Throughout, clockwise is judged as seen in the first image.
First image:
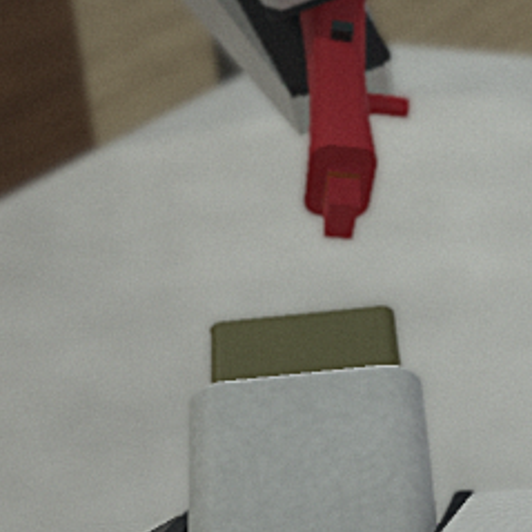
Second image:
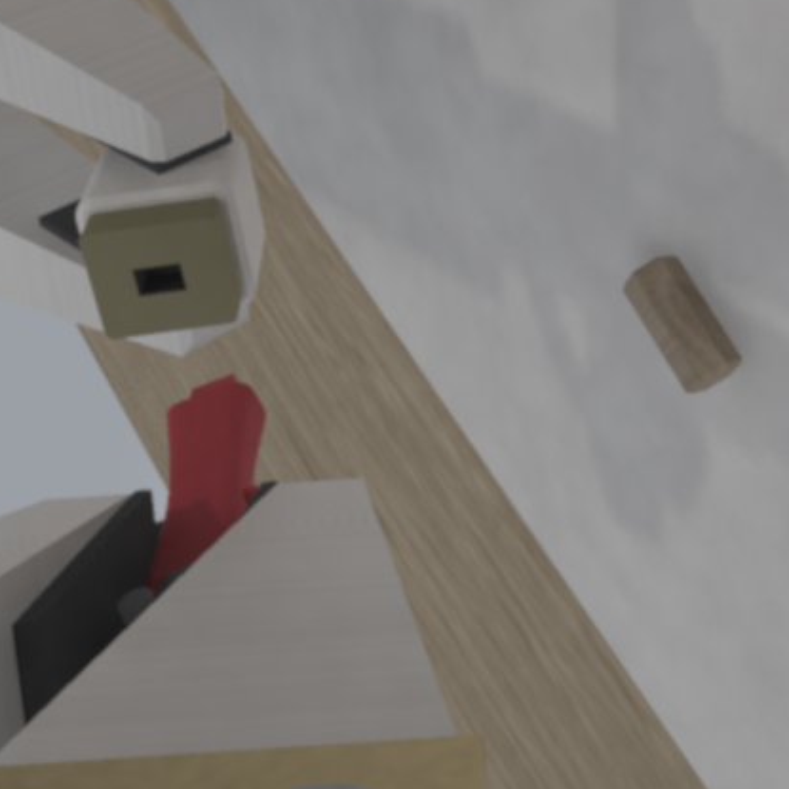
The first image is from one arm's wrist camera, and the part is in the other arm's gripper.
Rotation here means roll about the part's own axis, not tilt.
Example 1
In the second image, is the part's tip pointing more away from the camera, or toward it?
away
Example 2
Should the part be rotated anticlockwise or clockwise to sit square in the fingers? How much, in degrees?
anticlockwise, 16°
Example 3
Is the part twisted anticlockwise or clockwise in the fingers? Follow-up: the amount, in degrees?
clockwise, 16°
